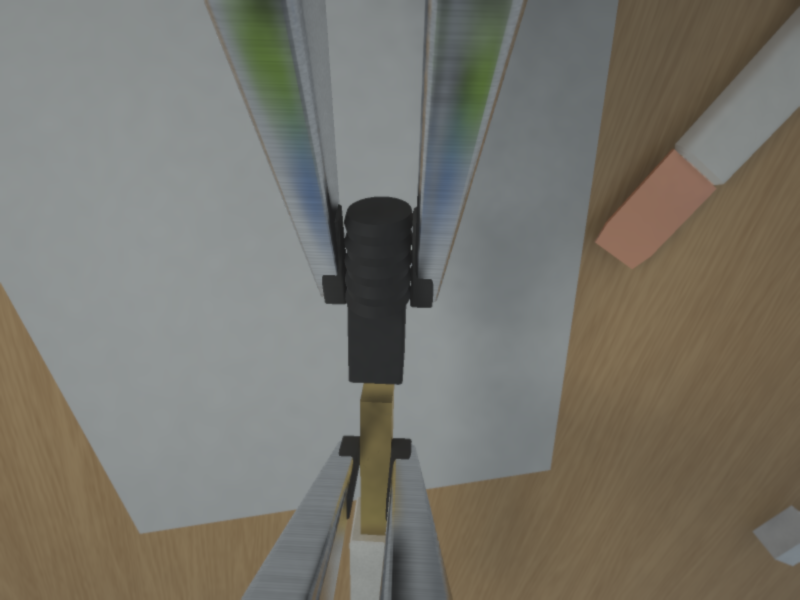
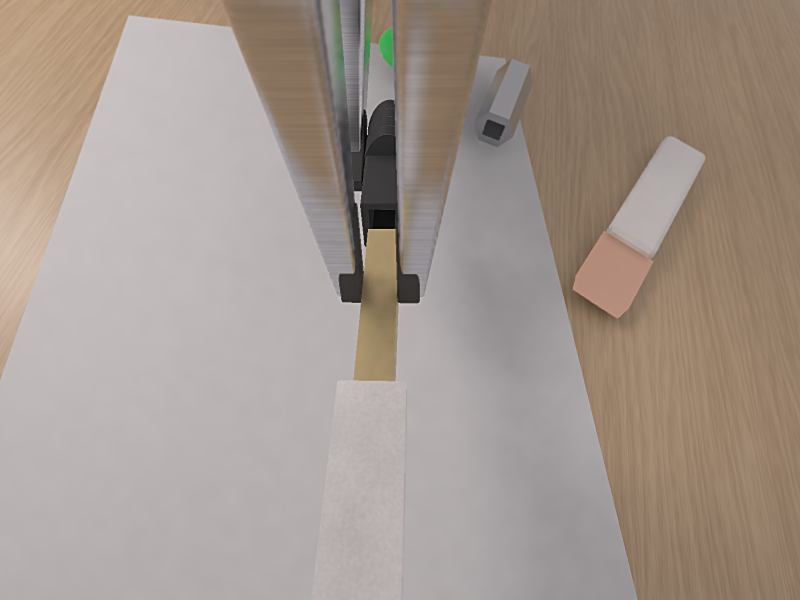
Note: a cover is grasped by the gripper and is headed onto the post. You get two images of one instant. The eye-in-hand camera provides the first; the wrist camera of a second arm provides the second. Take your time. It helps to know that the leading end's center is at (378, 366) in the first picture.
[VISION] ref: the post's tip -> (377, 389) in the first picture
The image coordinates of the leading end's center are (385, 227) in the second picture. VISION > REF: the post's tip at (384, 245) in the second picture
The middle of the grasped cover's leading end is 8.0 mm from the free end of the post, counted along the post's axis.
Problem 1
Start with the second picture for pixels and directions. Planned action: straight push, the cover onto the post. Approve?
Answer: Yes. It's lined up and straight, so guide it straight on.
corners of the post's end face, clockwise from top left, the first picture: (364, 376), (394, 377), (392, 403), (359, 401)
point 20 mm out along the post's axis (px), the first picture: (378, 329)
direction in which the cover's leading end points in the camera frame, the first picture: [-0.03, 0.92, 0.39]
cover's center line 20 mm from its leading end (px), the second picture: (388, 186)
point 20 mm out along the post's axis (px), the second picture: (387, 201)
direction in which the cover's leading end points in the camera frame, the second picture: [-0.03, 0.79, -0.61]
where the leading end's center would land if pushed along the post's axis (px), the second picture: (384, 245)
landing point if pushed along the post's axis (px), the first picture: (377, 389)
